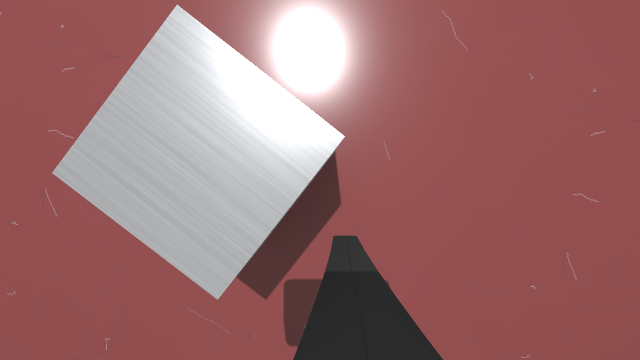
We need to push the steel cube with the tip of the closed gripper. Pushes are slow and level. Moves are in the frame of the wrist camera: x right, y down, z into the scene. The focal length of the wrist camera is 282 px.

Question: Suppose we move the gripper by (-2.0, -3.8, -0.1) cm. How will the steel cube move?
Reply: It slides, and turns counterclockwise by about 5° (seen from above).

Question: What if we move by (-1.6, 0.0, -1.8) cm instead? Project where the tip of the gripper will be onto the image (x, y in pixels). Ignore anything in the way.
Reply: (313, 247)

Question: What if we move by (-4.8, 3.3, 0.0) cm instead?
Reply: (249, 302)

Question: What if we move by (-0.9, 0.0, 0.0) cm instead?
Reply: (327, 238)
